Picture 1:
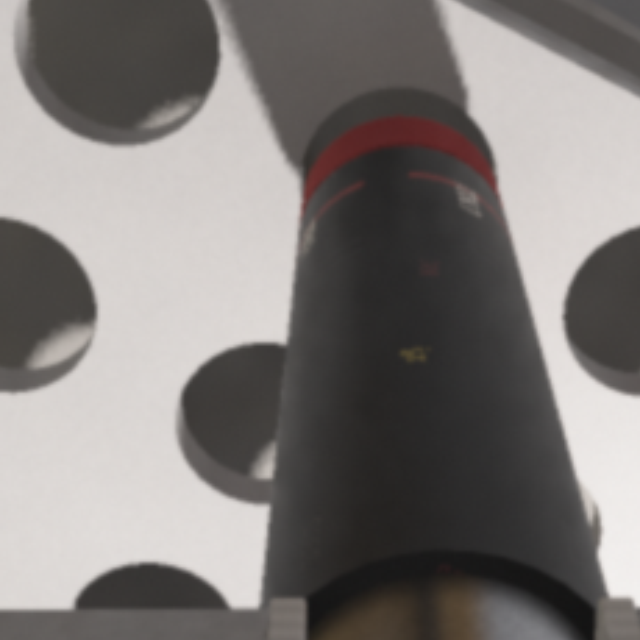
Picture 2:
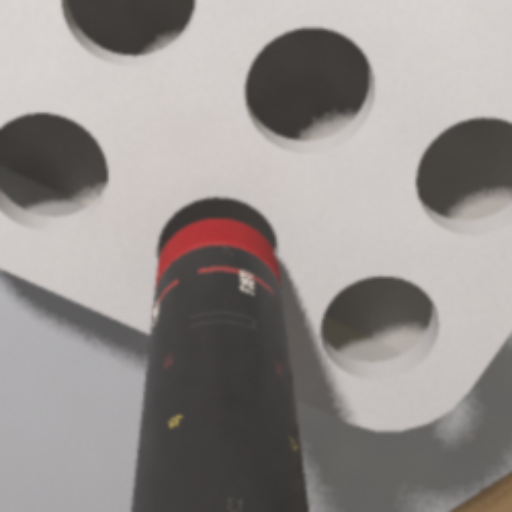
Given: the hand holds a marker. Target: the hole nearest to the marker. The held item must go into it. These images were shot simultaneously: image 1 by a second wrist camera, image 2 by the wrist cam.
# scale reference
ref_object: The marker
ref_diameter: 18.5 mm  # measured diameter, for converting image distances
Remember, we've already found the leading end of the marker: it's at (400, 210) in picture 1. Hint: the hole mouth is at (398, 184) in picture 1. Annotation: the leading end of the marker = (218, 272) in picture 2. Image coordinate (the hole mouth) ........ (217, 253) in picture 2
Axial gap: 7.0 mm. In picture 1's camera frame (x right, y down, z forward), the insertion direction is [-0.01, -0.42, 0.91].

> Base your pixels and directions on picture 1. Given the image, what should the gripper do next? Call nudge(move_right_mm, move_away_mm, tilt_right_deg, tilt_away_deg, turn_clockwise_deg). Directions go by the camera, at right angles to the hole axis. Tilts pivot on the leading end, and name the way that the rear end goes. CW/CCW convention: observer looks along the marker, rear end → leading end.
nudge(0.0, -0.2, 0, 0, 0)
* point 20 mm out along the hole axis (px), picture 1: (404, 258)
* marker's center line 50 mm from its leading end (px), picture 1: (422, 474)
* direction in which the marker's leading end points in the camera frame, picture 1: [-0.01, -0.42, 0.91]
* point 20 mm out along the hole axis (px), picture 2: (218, 313)
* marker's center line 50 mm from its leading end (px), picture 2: (219, 470)
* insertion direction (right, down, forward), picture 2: [0.00, -0.42, 0.91]
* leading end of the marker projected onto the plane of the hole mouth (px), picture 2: (217, 252)
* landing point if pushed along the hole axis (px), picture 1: (398, 186)
